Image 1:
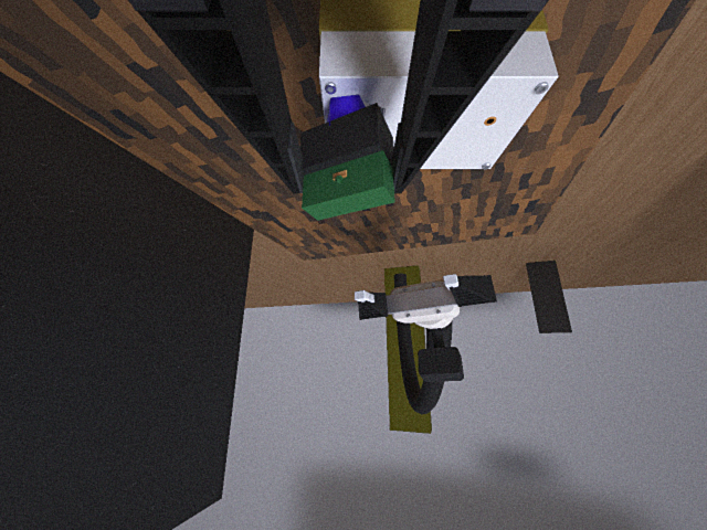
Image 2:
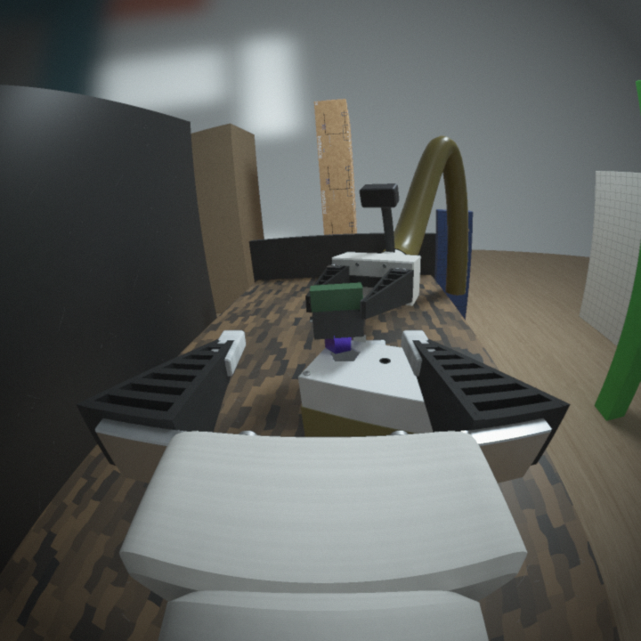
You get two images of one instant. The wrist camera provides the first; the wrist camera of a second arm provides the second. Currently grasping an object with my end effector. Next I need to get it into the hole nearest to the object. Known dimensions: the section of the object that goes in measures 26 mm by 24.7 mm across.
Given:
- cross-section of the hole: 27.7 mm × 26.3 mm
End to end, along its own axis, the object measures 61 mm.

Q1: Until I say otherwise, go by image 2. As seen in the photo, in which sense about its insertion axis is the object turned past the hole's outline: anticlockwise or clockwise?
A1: anticlockwise
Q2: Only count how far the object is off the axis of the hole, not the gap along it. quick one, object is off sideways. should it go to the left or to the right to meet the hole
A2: to the right
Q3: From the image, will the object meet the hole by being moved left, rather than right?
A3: No
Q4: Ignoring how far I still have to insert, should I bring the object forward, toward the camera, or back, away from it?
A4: I should bring it forward.
